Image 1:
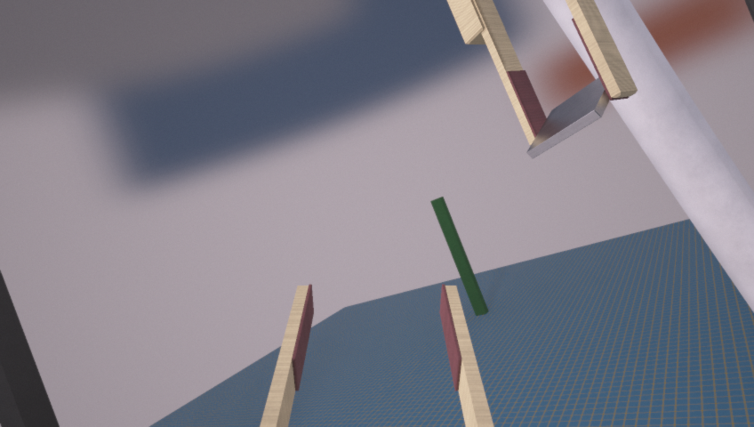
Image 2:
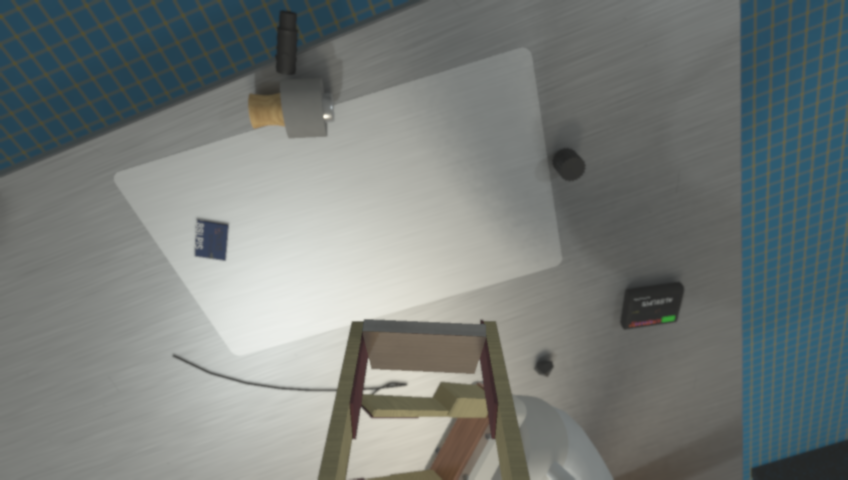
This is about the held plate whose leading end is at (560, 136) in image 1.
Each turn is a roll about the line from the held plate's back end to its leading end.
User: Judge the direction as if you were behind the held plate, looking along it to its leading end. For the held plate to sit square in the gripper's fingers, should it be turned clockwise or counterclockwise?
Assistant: counterclockwise

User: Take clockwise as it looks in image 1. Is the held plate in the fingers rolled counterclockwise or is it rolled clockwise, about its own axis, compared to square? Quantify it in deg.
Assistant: counterclockwise, 2 deg

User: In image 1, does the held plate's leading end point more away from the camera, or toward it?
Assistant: toward
